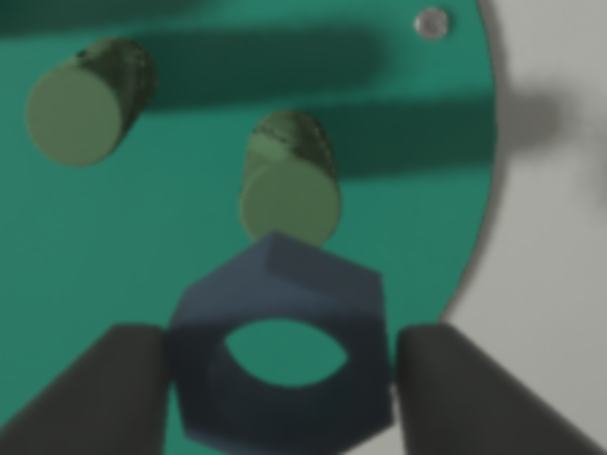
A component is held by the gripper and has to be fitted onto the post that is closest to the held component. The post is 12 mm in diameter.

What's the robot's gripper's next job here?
Swing the component's back end 5° right, pivoting on its leading end. Move the component 0.0078 m to the near side. Then push it straight on.
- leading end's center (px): [289, 330]
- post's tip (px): [290, 209]
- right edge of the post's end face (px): [342, 207]
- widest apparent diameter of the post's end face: 103 px
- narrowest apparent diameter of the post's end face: 95 px
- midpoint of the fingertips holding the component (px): [283, 355]
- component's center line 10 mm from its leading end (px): [280, 382]
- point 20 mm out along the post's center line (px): [293, 282]

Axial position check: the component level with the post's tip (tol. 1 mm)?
no
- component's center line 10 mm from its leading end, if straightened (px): [290, 382]
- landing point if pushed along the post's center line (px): [288, 272]
